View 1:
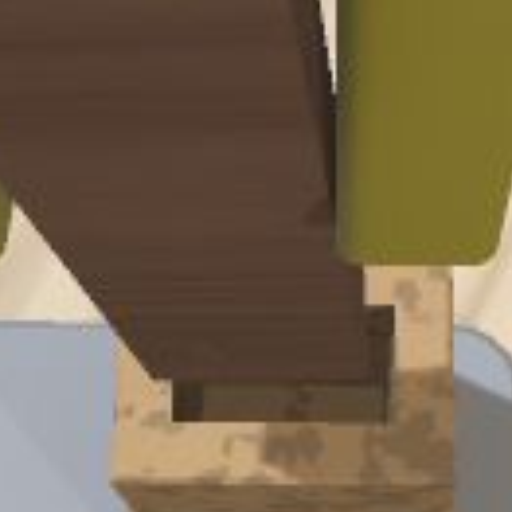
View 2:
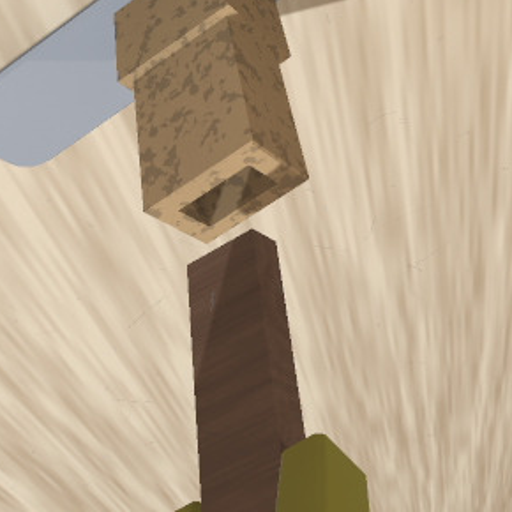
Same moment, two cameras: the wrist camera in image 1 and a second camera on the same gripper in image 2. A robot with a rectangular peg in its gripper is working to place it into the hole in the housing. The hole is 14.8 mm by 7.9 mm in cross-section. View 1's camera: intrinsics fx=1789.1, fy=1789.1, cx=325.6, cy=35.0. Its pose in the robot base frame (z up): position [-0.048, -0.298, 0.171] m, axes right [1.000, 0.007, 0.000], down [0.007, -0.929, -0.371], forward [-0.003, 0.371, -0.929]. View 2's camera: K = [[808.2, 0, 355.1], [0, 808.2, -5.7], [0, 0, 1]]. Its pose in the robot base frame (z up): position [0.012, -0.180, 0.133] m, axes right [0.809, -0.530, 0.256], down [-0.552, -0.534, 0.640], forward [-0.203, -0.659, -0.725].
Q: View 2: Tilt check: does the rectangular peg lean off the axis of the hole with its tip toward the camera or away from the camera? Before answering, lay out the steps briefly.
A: Tip at (231, 253)
30 mm back along its center line: (253, 459)
If it were straight, that would be at (264, 454)
The difference has a component of 2.7 px away from the camera
At about 2.91 px/mm, that's 2.7 / 2.91 = 0.9 mm
Its tail end leans asin(0.9 / 30) = 2° that way, so its tip points toward the camera
So: Toward

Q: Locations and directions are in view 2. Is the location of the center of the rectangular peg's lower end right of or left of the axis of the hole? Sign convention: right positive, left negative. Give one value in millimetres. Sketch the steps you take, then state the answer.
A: Tip at (231, 253), hole at (228, 196)
Gap along the axis ≈ 10.0 mm
Pushed straight in, it lands at (222, 200)
Its miss has a component of 6.3 px left
Scale that way ≈ 6.15 px/mm
Offset = 6.3 / 6.15 = 1.0 mm
So: -1.0
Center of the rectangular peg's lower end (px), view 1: (260, 331)
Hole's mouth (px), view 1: (284, 362)
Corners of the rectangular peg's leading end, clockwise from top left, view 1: (157, 284), (366, 281), (366, 379), (153, 381)
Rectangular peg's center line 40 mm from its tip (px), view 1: (167, 115)
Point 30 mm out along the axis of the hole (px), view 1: (272, 245)
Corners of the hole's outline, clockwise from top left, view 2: (178, 210), (248, 164), (278, 183), (209, 227)
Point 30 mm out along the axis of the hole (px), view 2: (259, 374)
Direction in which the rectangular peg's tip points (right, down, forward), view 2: [-0.20, -0.67, 0.71]
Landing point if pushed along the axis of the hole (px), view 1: (265, 363)

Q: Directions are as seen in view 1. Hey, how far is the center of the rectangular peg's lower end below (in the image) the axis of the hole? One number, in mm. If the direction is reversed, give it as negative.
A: 0.0
